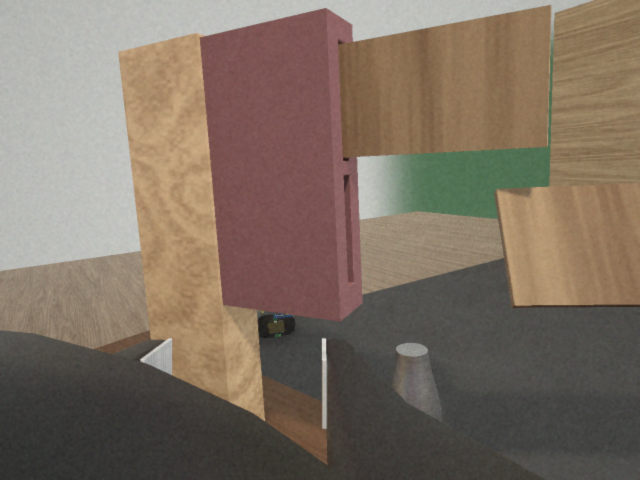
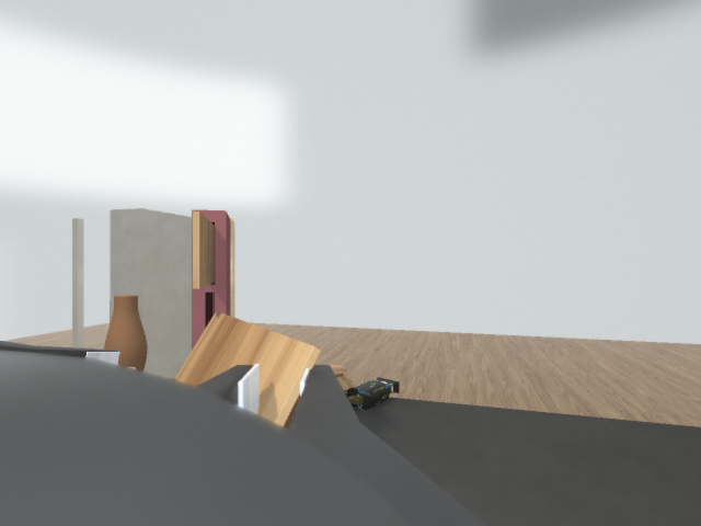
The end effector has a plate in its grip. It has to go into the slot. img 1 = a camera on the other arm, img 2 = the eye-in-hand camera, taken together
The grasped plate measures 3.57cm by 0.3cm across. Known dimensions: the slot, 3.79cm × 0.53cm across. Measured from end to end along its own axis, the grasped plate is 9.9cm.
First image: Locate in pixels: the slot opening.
(349, 230)
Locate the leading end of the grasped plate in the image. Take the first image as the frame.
(503, 245)
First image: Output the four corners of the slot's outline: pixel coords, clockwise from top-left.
(344, 175), (350, 174), (354, 282), (348, 286)
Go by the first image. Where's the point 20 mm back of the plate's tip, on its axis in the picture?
(576, 243)
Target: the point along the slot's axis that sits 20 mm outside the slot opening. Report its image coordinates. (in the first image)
(406, 232)
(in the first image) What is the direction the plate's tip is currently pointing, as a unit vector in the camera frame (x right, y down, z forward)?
[-0.99, 0.03, 0.13]
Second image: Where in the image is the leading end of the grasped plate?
(198, 344)
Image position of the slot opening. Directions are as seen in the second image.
(210, 323)
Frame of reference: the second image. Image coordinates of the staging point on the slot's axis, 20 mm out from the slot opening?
(206, 329)
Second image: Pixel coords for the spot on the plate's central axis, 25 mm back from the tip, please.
(212, 355)
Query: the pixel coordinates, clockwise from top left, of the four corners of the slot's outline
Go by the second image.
(205, 292), (214, 292), (214, 354), (205, 355)
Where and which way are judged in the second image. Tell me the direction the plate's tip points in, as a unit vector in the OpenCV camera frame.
[-0.57, 0.00, 0.82]
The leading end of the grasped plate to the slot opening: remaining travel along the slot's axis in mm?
48.8 mm
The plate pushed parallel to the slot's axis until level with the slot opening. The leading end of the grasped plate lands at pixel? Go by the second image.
(209, 328)
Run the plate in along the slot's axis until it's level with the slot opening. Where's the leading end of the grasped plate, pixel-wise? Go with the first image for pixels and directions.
(349, 239)
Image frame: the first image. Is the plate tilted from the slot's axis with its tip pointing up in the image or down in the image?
down
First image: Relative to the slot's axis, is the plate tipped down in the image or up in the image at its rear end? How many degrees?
4° up
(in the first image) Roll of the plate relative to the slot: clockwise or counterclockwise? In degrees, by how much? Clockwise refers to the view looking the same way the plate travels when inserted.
32° clockwise
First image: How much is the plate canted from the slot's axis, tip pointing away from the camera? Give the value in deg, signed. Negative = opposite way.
-20
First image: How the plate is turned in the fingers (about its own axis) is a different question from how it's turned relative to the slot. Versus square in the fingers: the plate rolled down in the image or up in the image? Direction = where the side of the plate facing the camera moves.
up
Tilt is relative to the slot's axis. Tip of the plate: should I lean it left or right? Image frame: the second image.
Right.
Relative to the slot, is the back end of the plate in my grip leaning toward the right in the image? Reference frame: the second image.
Yes
